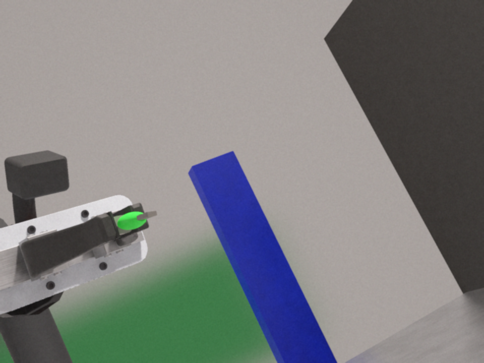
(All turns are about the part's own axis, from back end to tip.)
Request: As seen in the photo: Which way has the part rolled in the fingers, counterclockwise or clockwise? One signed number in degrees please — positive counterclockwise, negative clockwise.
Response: -8
